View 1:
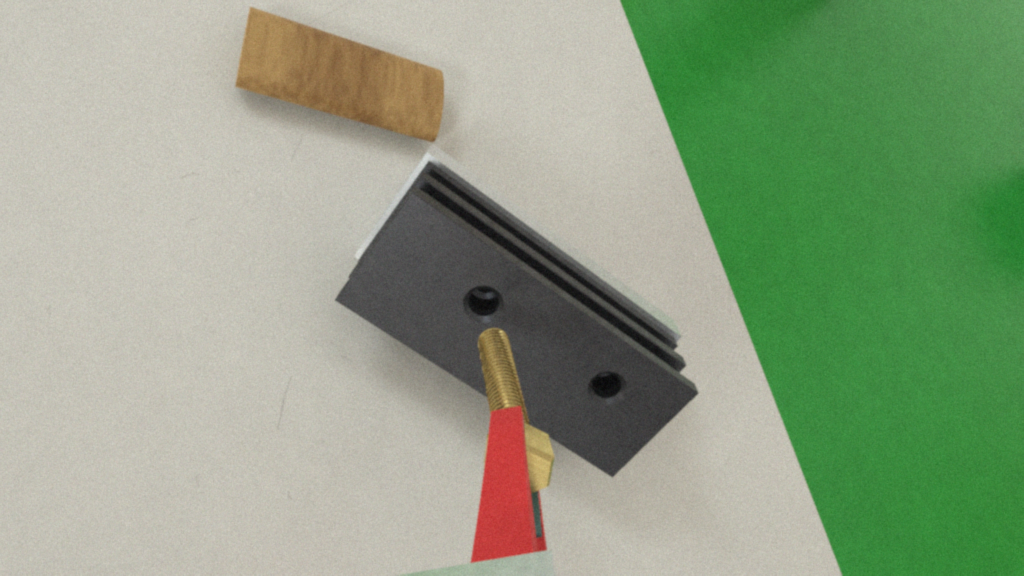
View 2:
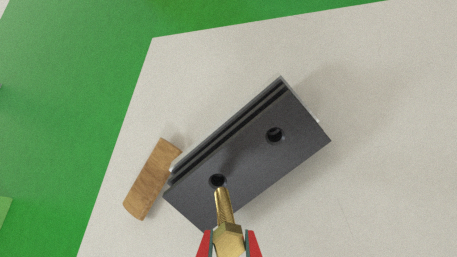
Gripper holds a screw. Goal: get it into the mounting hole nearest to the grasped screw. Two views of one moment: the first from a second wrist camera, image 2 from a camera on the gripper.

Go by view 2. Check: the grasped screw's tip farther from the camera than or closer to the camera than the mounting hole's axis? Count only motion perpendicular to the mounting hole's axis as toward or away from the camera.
closer

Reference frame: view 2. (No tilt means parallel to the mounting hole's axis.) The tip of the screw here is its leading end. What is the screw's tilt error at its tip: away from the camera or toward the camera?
The tip is off by 8° away from the camera.

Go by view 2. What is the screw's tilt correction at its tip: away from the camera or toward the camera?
The tip needs 8° toward the camera.

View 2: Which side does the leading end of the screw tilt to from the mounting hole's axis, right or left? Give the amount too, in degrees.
left, 5°

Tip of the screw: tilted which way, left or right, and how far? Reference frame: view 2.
5° to the left

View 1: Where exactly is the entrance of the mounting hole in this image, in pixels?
(483, 304)

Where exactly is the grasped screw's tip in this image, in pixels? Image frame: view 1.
(493, 340)

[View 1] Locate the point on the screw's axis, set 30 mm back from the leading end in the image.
(504, 396)

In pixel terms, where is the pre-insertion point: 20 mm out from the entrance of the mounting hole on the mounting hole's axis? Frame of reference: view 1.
(480, 331)

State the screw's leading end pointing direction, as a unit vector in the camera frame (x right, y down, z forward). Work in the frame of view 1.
[-0.13, -0.46, 0.88]

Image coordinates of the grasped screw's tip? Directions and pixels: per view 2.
(221, 193)

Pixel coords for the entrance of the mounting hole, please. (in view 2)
(217, 181)

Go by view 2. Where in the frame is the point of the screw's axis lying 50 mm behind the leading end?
(228, 234)

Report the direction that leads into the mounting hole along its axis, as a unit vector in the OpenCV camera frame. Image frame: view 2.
[0.01, -0.36, 0.93]

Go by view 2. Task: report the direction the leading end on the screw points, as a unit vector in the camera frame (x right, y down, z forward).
[-0.09, -0.23, 0.97]

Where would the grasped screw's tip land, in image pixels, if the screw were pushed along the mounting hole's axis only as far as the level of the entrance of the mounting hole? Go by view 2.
(222, 177)

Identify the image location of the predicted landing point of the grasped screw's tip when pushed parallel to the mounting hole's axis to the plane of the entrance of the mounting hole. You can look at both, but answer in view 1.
(495, 312)
